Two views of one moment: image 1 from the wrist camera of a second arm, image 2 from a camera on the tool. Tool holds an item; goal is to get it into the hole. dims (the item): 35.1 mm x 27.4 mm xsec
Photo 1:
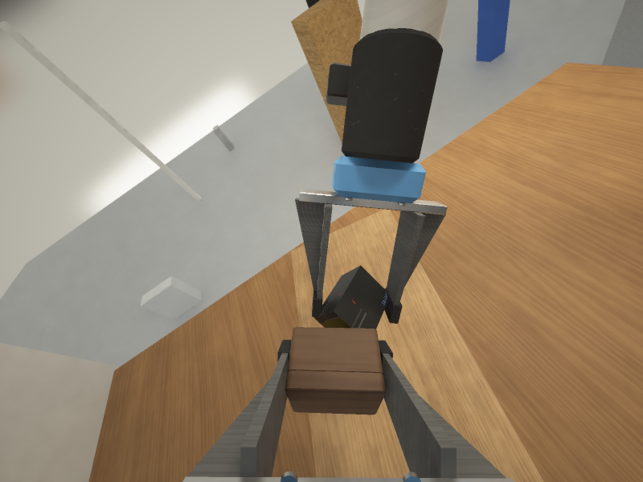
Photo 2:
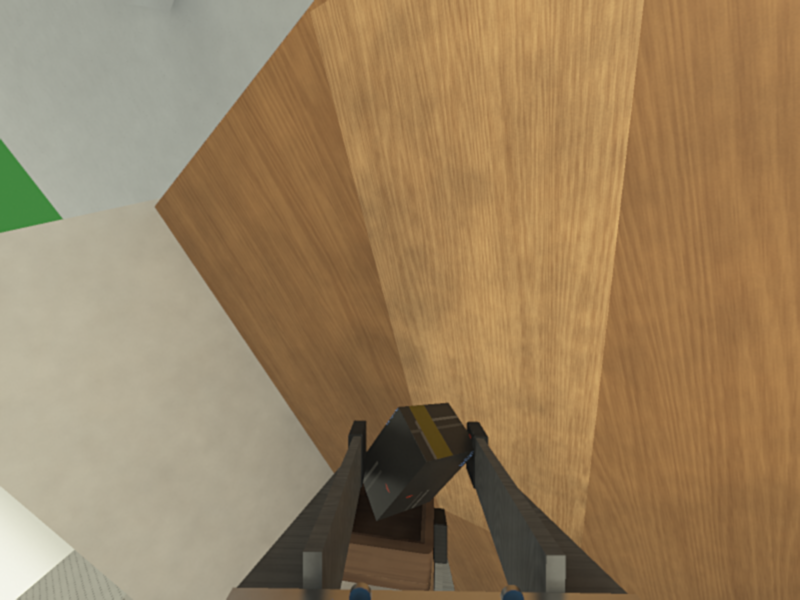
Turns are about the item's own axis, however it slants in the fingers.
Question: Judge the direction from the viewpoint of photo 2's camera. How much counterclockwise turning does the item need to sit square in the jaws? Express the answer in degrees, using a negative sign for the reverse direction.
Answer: -30
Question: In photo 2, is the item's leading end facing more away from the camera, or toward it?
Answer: away
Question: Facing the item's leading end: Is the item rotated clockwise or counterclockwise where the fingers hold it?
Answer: clockwise
